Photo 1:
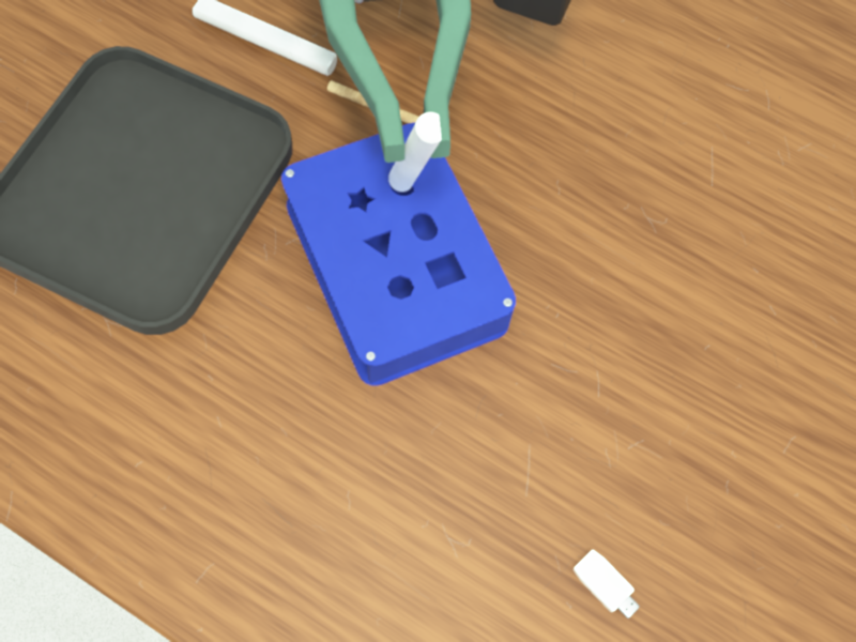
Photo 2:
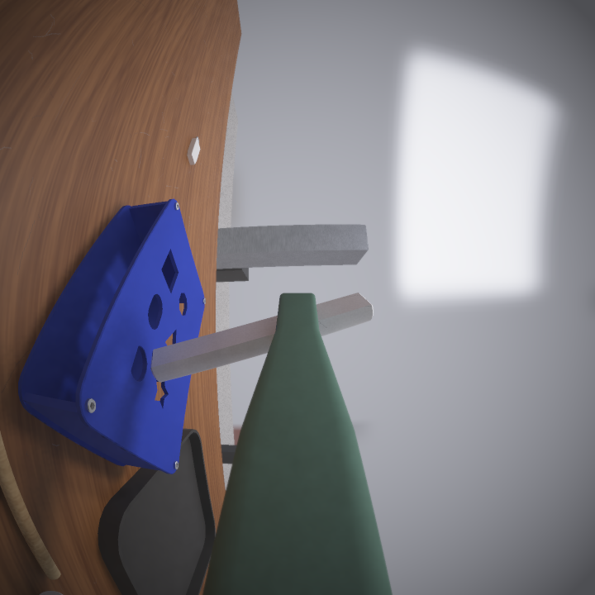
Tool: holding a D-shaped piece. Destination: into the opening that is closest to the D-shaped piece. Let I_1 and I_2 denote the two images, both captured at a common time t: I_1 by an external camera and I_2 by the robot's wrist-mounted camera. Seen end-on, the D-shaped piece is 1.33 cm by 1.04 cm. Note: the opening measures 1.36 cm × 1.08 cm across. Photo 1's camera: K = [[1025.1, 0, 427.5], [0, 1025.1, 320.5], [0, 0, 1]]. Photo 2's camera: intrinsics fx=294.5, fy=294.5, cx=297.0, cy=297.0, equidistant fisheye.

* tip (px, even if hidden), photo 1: (401, 179)
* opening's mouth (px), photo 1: (403, 184)
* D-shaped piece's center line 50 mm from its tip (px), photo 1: (417, 152)
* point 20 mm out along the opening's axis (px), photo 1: (404, 163)
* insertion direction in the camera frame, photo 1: [-0.04, 0.38, 0.92]
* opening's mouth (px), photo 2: (139, 363)
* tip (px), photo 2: (154, 365)
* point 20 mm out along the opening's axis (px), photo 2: (185, 365)
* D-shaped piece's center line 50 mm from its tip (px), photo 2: (277, 332)
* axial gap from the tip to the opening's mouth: 6.2 mm
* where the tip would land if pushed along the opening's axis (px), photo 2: (140, 365)
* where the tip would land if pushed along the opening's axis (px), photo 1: (401, 185)
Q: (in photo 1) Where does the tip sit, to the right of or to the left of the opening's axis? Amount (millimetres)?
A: left, 1.2 mm
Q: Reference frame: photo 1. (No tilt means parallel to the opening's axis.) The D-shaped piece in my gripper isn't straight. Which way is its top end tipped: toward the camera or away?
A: Toward the camera.
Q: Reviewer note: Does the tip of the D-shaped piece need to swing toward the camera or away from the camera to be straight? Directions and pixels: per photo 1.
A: The tip needs to swing 16° toward the camera.
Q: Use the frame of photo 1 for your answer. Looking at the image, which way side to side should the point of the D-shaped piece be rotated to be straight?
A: Right
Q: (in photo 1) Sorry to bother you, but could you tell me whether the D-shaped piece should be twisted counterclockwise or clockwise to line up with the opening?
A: Counterclockwise
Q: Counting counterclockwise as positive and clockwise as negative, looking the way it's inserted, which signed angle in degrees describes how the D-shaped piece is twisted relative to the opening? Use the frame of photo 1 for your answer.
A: -17°
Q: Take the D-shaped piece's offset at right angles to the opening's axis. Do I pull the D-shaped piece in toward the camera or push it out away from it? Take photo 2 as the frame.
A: Pull it in toward the camera, 1.3 mm.
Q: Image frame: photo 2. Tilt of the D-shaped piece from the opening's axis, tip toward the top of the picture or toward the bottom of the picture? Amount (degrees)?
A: down, 15 deg
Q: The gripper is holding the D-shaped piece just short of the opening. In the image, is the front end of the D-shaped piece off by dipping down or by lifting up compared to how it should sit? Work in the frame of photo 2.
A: down
